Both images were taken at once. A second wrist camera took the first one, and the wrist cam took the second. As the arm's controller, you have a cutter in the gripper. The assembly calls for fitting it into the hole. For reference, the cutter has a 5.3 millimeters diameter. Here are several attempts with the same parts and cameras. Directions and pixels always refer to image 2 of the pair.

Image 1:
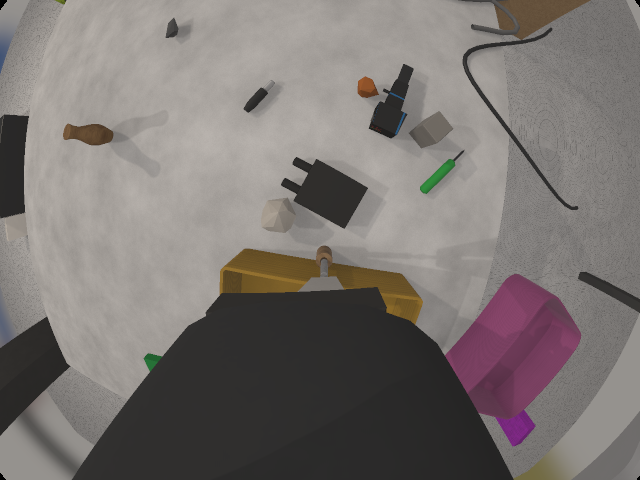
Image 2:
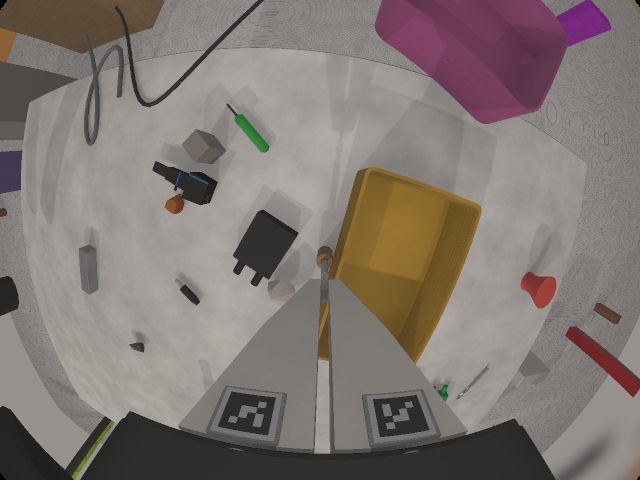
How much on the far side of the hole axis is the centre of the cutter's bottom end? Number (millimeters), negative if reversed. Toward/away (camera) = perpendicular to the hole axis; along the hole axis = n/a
-0.1
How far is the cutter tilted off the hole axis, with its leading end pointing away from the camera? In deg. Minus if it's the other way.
0.0
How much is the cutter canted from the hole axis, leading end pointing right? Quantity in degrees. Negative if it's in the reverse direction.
-0.6
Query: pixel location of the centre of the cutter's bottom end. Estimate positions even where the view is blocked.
(324, 262)
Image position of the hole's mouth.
(324, 261)
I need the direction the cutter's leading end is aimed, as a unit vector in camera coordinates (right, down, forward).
[0.02, -0.25, 0.97]

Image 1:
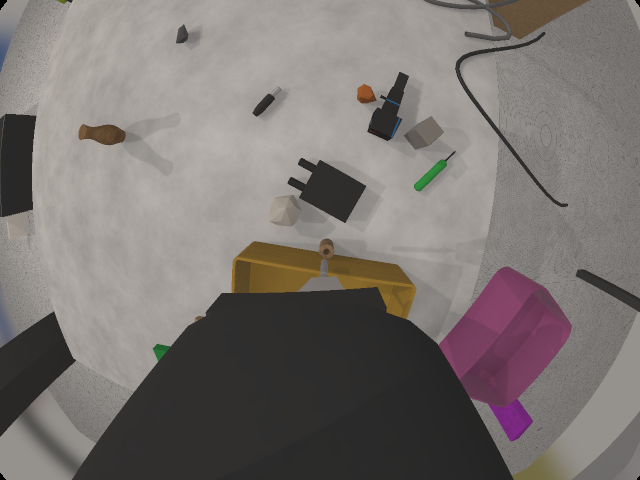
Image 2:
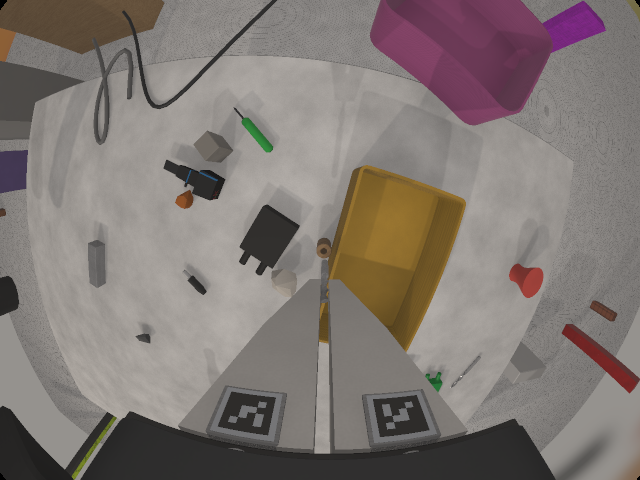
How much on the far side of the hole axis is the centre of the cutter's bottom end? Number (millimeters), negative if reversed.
2.1
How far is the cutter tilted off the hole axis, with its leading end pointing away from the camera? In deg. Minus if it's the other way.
0.0
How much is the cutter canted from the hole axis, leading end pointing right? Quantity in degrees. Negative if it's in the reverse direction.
0.0
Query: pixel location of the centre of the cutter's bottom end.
(324, 262)
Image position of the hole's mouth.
(323, 251)
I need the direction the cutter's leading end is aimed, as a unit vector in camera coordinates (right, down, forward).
[0.02, -0.25, 0.97]

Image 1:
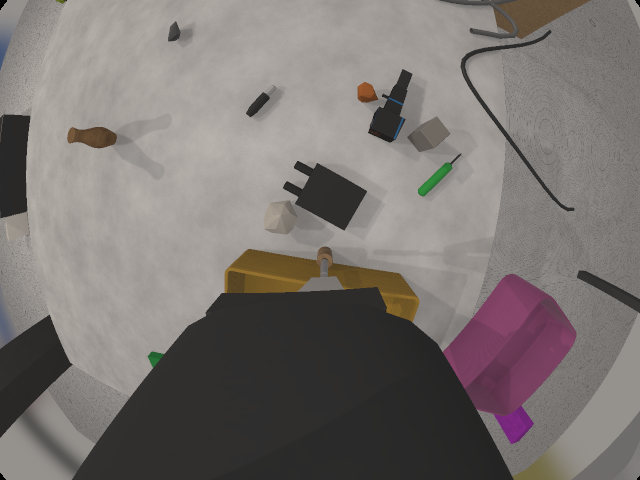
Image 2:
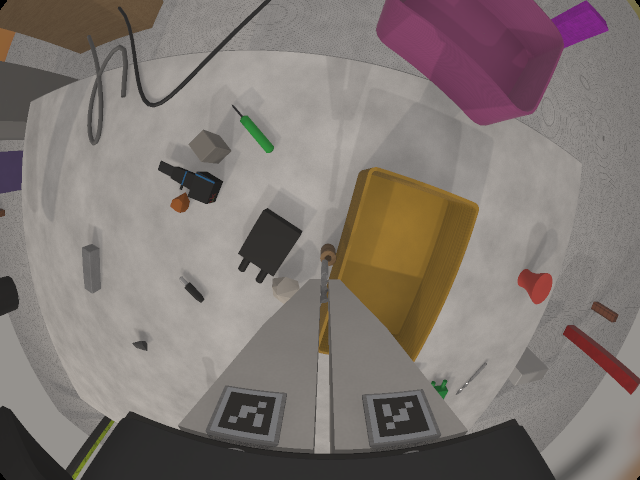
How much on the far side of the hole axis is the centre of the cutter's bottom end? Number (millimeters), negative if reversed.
0.1
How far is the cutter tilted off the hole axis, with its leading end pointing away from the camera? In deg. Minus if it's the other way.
0.0
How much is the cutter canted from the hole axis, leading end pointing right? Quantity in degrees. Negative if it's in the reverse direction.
0.0
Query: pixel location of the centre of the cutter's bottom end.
(324, 262)
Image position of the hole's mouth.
(328, 258)
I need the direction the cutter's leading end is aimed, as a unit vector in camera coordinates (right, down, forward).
[0.02, -0.25, 0.97]

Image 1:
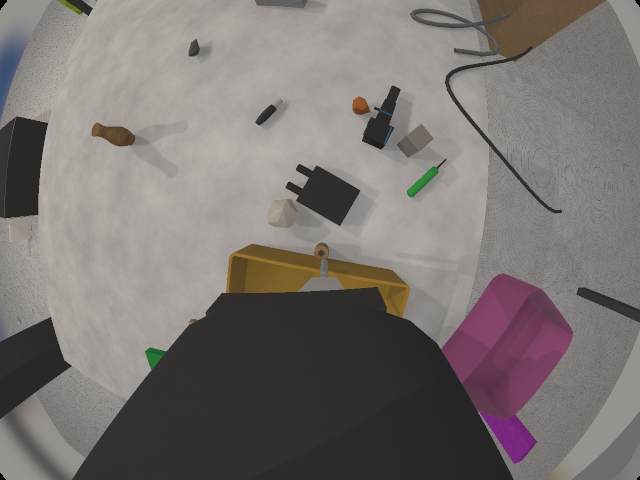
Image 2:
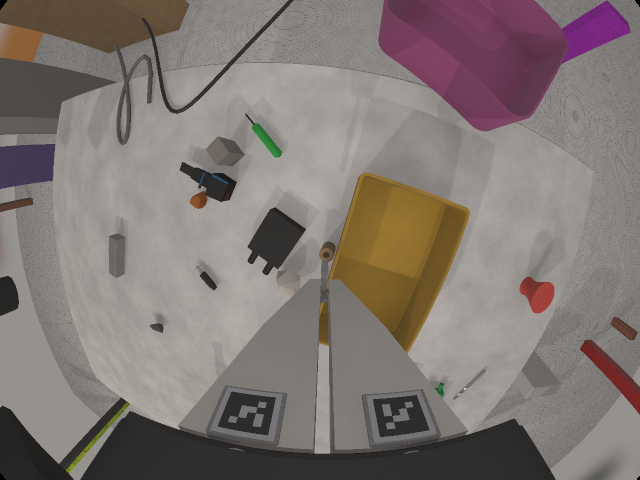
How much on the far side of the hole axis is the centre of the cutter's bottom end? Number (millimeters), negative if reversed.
-3.0
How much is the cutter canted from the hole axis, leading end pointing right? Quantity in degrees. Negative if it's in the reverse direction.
-6.3
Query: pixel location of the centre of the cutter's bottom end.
(324, 262)
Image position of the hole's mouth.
(326, 255)
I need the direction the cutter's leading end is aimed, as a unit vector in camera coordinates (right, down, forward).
[0.02, -0.25, 0.97]

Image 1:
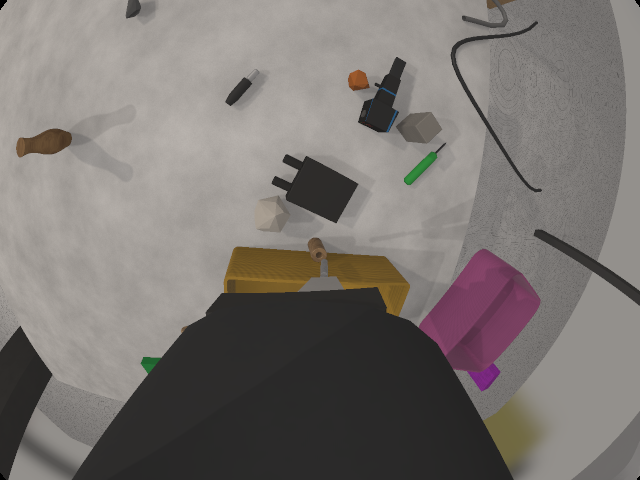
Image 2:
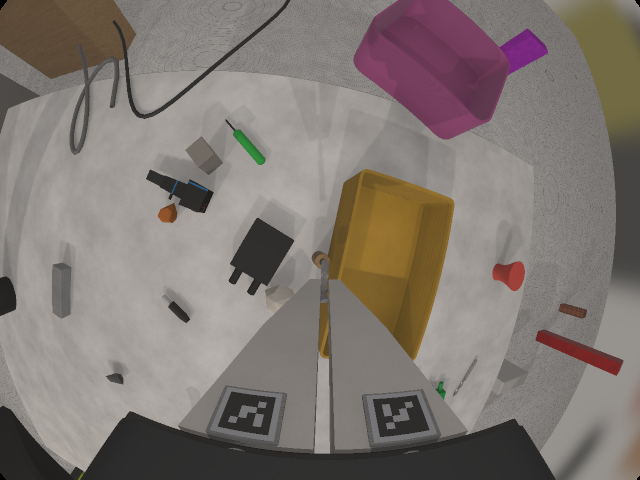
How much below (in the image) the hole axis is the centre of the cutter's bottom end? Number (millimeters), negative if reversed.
-1.6
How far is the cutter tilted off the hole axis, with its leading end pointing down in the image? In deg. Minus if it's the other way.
-10.6
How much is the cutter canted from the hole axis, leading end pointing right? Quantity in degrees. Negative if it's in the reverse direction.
10.5
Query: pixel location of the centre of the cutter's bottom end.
(324, 262)
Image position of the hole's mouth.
(323, 261)
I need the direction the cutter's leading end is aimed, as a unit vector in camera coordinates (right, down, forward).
[0.02, -0.25, 0.97]

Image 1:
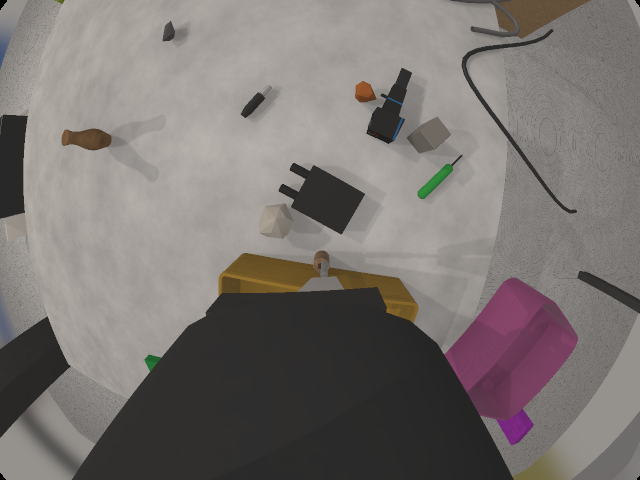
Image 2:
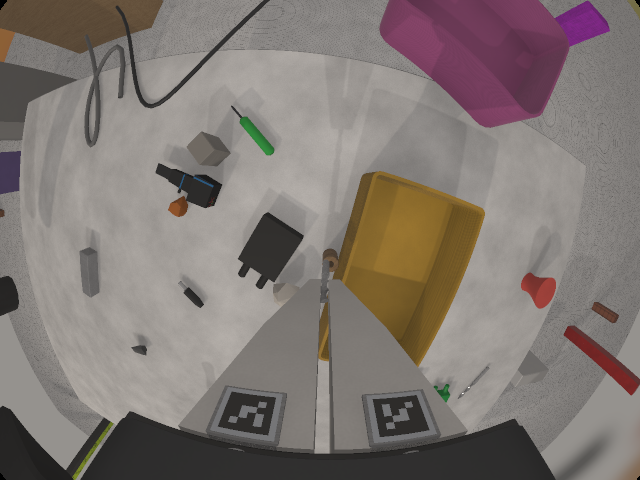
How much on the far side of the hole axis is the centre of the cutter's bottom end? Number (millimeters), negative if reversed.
-3.0
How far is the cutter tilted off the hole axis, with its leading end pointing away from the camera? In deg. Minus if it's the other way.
0.0
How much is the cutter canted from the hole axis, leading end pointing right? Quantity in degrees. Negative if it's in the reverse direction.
1.0
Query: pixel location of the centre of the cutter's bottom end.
(325, 262)
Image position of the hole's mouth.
(330, 264)
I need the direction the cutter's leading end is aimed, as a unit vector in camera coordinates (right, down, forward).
[0.03, -0.25, 0.97]
